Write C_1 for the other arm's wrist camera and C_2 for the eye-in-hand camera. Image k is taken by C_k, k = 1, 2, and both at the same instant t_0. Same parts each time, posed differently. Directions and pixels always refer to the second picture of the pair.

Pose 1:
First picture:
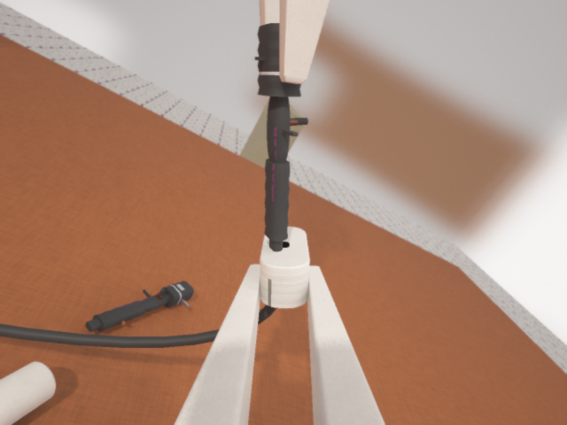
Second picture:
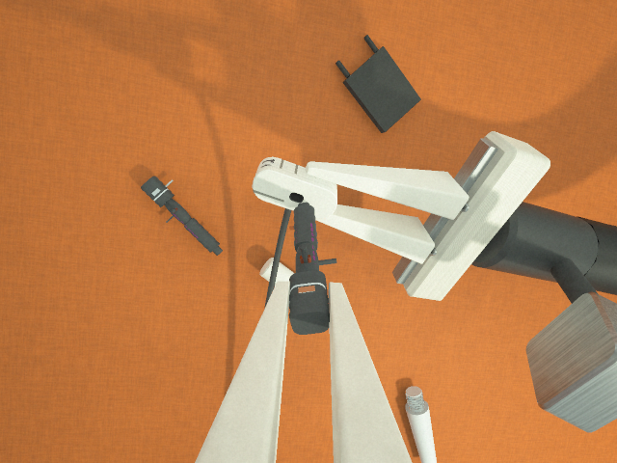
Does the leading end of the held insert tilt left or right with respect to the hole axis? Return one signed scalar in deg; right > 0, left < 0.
-5
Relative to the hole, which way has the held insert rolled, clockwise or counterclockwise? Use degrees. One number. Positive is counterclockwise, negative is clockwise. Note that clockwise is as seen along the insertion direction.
28
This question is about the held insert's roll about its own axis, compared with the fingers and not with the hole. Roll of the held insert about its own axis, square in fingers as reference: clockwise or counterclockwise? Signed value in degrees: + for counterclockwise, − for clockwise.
9
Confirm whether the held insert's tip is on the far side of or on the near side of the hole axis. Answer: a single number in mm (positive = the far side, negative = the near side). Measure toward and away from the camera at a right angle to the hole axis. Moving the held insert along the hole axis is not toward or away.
3.9
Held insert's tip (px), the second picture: [303, 205]

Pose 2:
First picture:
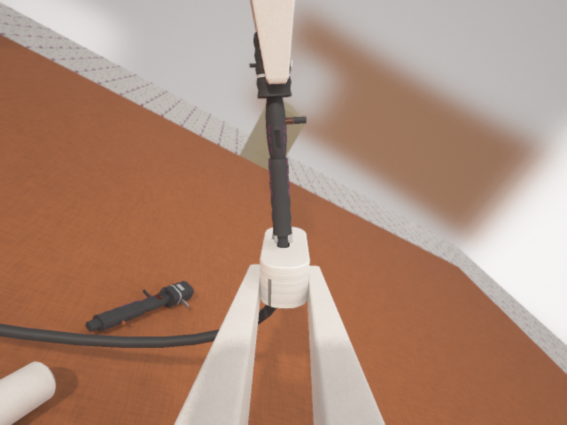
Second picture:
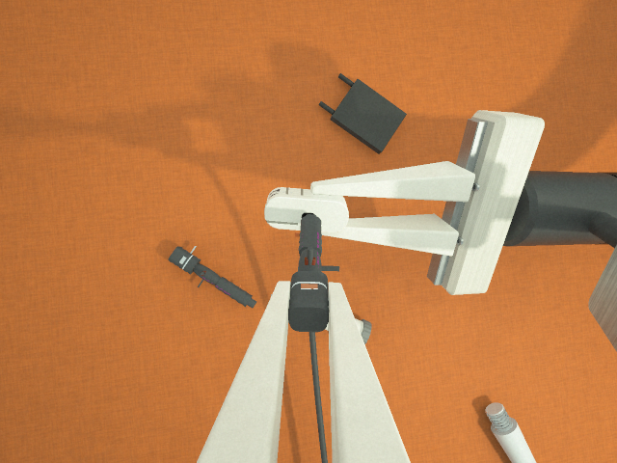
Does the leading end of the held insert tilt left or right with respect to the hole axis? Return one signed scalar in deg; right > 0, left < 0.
1
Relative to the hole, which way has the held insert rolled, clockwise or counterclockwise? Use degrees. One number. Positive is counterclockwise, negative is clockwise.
4
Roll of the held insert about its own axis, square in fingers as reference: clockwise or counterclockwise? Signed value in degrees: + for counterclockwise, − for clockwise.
0
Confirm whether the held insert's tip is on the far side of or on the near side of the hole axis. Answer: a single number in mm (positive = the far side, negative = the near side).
0.2
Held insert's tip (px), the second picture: [311, 217]
